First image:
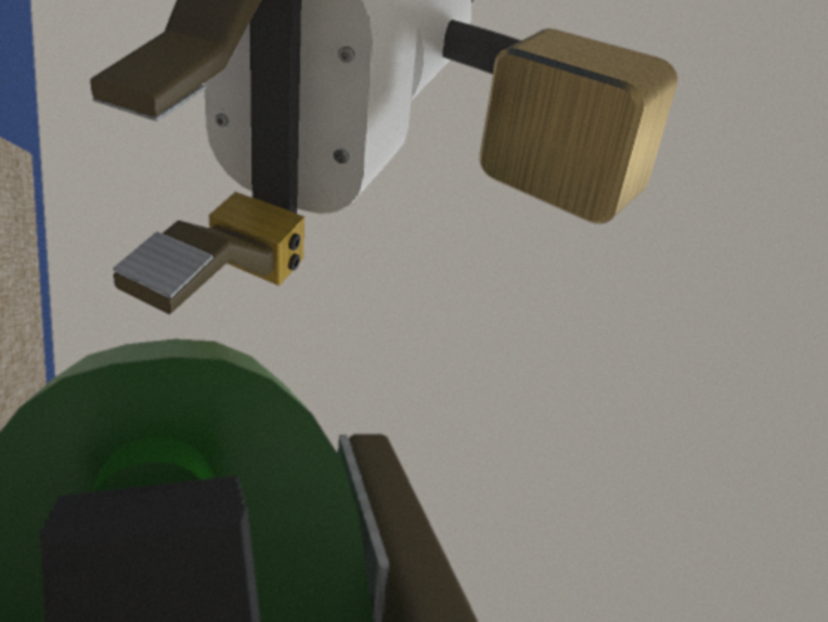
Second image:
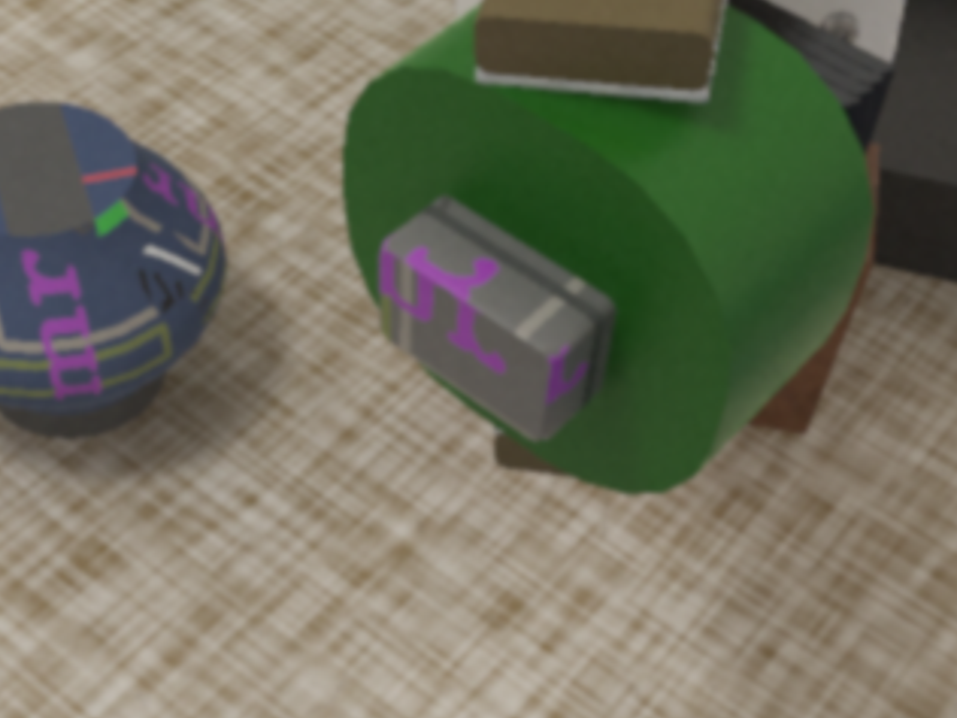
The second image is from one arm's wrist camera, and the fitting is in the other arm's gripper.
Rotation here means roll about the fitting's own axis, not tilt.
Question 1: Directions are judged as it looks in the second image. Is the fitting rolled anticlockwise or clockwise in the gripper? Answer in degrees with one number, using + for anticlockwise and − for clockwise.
-7
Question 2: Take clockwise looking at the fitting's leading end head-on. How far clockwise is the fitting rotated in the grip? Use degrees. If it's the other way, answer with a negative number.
7
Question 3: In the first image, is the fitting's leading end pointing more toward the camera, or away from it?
away
